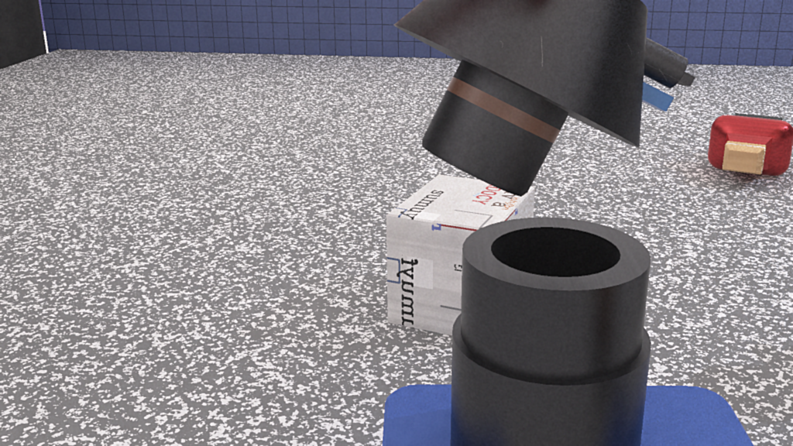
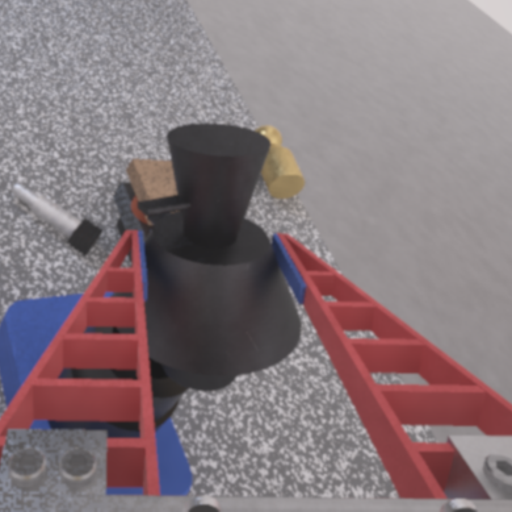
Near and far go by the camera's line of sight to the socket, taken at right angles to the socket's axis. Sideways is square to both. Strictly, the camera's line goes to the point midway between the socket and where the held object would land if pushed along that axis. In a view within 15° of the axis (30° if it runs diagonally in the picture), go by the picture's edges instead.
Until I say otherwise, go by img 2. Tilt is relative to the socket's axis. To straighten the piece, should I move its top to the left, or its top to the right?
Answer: Top to the right

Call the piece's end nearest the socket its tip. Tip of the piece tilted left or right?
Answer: Right

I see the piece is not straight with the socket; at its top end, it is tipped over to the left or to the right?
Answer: It is tipped to the left.

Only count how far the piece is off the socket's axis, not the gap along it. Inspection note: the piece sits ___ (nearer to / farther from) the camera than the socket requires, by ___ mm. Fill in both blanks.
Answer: Nearer to, 9 mm

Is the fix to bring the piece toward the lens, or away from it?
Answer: Away from the lens, 9 mm.

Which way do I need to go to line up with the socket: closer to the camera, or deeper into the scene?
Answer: Deeper into the scene.

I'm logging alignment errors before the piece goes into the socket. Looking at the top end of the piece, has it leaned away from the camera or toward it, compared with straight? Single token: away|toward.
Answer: away

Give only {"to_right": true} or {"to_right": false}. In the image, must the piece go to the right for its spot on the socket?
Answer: {"to_right": false}

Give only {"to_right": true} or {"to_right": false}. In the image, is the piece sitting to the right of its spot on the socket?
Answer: {"to_right": true}

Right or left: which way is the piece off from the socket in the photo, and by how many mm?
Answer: Right, 17 mm
